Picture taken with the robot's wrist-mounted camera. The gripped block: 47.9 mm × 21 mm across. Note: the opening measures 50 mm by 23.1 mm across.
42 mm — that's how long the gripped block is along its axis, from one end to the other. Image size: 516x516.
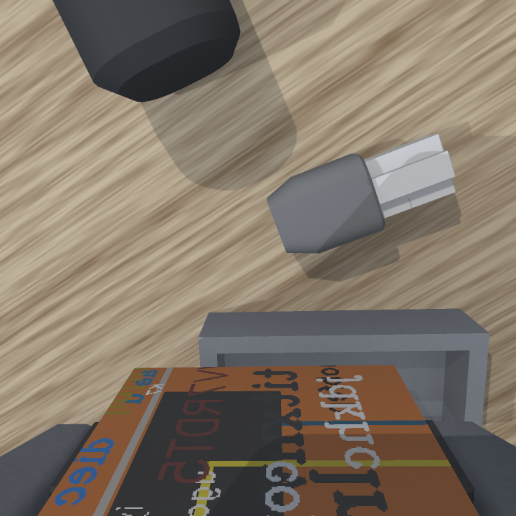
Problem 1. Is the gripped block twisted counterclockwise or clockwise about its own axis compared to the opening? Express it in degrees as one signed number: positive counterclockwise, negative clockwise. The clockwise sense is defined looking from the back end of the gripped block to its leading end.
0
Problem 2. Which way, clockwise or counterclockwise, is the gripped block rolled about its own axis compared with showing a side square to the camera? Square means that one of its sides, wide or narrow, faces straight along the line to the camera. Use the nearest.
Counterclockwise
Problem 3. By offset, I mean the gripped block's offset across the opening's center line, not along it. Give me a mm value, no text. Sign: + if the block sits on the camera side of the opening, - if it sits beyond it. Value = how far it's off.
3
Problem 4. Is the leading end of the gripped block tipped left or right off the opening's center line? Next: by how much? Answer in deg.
0 degrees
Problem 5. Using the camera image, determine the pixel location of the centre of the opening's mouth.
(341, 404)
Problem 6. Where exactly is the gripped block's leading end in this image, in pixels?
(264, 417)
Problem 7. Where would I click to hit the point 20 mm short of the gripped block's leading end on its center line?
(261, 492)
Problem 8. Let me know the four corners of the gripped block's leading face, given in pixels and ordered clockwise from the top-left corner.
(134, 367), (393, 364), (389, 465), (144, 465)
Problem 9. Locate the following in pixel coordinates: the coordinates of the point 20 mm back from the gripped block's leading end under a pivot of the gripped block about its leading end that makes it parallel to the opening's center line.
(261, 492)
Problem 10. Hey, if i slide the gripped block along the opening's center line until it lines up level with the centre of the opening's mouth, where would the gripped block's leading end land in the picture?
(265, 397)
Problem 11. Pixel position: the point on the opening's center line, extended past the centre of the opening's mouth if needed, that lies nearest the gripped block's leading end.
(346, 424)
